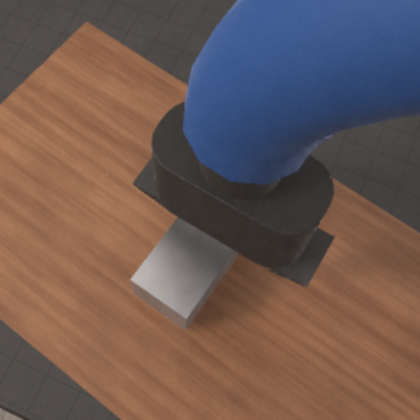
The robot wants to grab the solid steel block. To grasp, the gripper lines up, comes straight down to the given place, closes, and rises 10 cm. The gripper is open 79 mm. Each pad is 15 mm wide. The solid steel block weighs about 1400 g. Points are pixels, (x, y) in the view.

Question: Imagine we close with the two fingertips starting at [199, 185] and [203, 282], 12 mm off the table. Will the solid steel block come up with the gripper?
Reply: No
